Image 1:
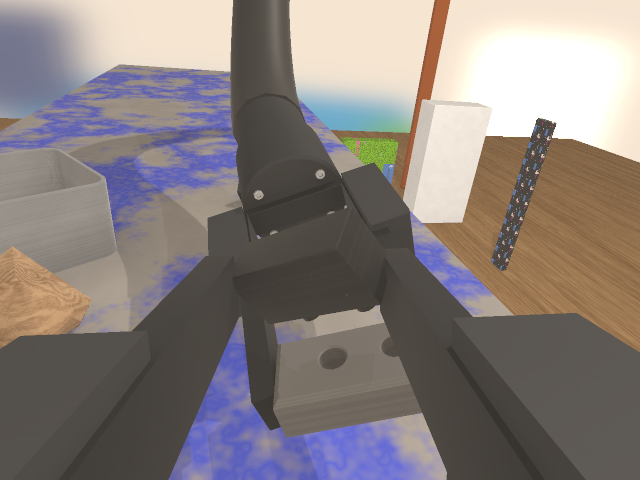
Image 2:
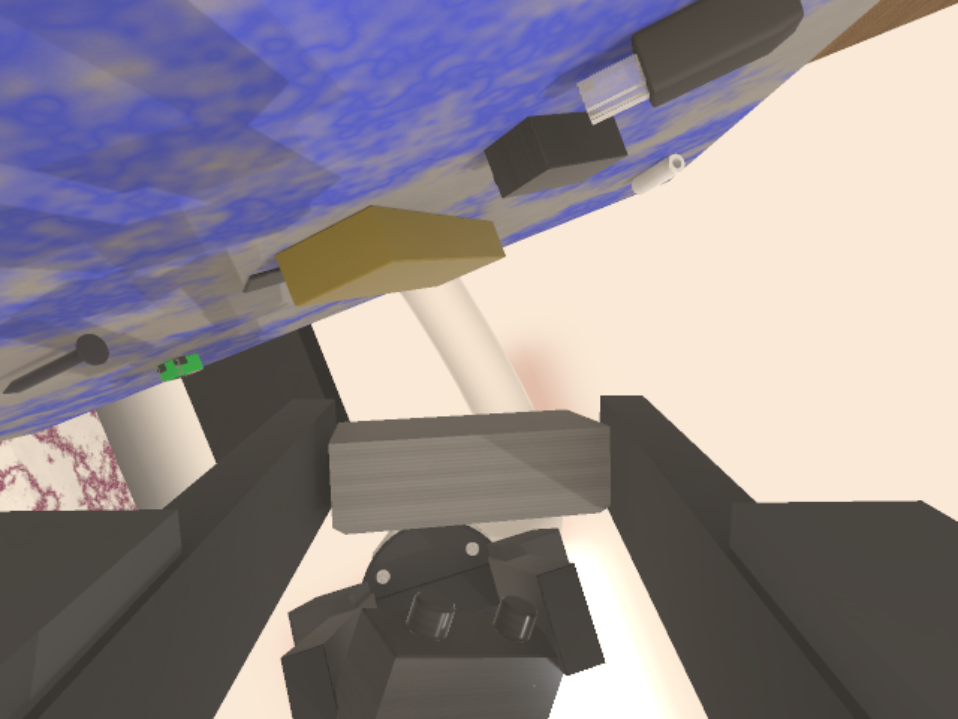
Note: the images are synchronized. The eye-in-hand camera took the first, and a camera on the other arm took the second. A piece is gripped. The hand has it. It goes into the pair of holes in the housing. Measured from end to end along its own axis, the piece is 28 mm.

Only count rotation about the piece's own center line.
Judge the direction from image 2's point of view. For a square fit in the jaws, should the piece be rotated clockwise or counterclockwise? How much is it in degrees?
clockwise, 22°

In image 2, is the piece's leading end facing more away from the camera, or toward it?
toward

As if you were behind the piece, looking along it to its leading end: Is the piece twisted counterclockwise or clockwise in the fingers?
clockwise
